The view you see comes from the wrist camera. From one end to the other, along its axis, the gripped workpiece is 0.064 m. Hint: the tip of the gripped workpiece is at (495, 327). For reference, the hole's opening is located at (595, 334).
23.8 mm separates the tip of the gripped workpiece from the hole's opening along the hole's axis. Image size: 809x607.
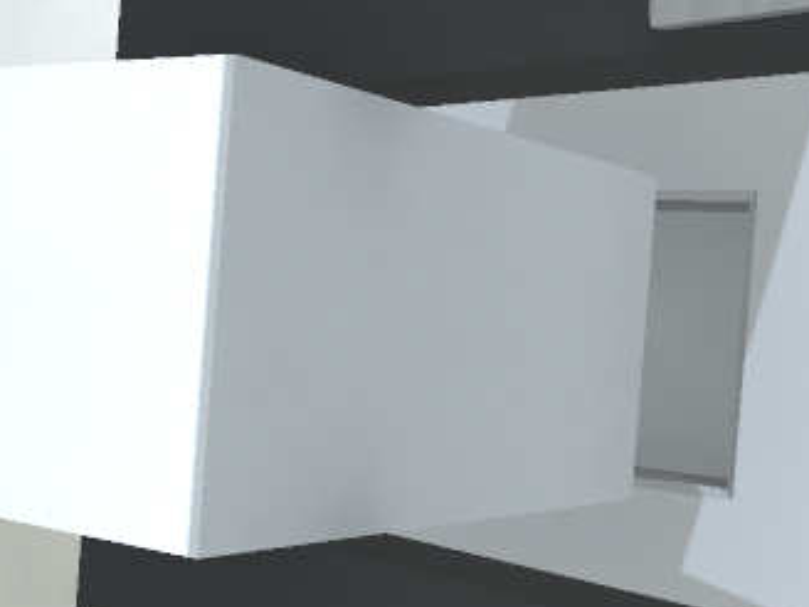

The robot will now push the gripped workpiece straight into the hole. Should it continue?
Yes. It's lined up and straight, so slide it straight in.
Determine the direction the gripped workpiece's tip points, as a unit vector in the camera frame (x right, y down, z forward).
[0.65, 0.03, 0.76]
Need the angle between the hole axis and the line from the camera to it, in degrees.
23 degrees
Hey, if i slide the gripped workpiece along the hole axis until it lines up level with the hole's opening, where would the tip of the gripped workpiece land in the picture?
(595, 335)
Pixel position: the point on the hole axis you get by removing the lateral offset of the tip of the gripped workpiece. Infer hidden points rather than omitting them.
(494, 326)
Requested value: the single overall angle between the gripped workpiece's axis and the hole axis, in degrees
0 degrees
